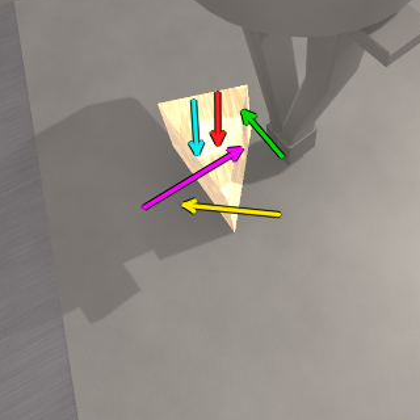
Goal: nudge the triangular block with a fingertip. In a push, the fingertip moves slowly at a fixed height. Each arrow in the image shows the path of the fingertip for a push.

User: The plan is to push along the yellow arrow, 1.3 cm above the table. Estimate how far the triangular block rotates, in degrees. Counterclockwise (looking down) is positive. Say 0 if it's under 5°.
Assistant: -52
